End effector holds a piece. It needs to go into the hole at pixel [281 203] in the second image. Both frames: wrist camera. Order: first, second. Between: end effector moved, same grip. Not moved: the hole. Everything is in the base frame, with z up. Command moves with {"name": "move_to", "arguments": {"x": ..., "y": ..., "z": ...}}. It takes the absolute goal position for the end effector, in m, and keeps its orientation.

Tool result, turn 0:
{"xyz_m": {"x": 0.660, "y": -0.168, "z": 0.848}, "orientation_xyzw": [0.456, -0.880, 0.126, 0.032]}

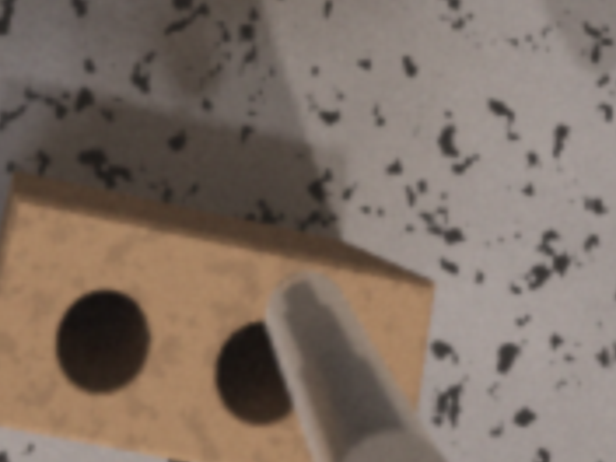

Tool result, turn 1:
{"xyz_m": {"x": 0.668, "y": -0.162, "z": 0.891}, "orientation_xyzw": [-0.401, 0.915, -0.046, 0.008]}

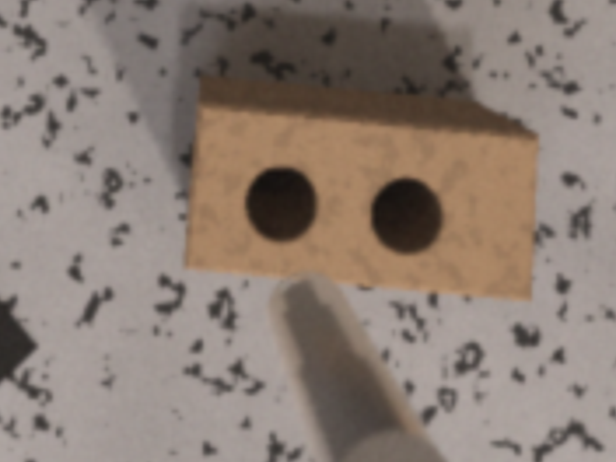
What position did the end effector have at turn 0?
{"x": 0.660, "y": -0.168, "z": 0.848}
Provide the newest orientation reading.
[-0.401, 0.915, -0.046, 0.008]
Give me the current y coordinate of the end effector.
-0.162 m
